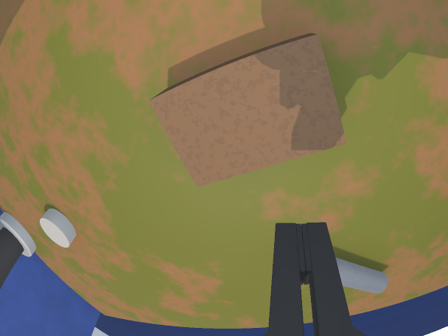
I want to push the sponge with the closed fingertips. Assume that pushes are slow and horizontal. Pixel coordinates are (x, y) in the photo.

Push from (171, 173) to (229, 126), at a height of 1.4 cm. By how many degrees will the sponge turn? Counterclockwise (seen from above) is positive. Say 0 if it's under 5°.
0
